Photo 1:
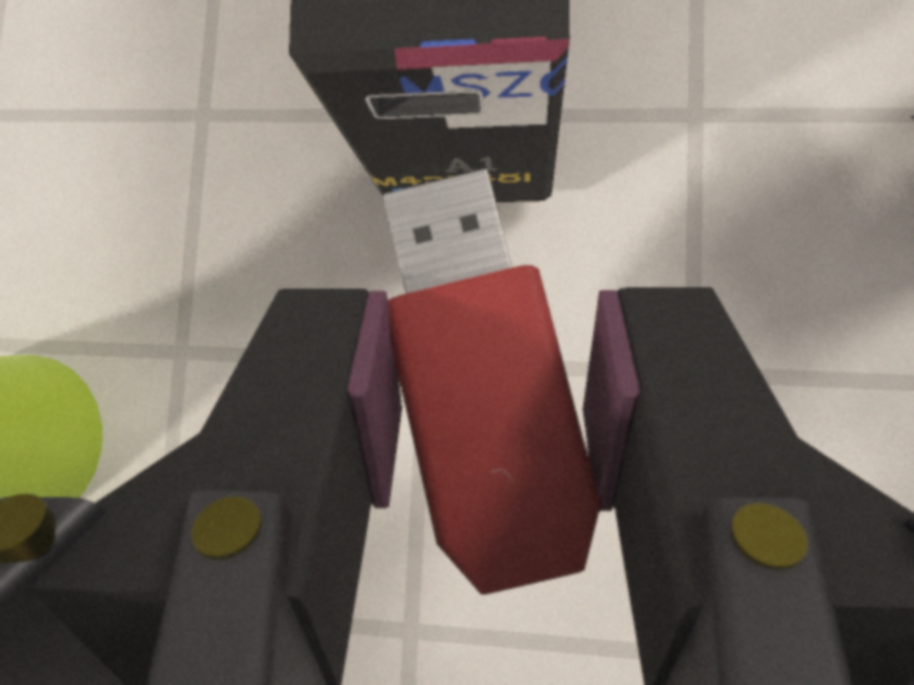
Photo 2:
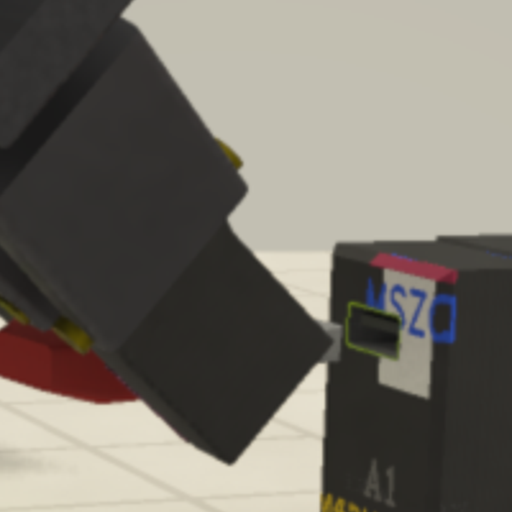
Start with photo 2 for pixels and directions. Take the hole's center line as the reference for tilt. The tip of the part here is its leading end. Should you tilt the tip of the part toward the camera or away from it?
toward

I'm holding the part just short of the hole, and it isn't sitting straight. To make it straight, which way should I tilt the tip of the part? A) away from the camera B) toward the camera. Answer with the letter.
B

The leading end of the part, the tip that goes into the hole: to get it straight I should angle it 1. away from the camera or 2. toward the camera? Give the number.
2

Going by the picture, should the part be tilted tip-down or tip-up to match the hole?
tip-down

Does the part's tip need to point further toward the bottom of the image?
Yes

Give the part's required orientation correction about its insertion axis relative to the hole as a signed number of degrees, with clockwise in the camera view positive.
-3°

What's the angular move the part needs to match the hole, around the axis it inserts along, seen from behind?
3 degrees counterclockwise

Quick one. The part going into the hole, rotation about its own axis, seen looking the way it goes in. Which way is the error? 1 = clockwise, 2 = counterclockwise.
1

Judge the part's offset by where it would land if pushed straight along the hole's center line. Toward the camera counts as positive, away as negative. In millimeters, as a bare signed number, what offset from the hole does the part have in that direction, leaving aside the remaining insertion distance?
1

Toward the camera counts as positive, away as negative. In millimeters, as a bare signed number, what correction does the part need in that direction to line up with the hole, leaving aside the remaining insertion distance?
-1
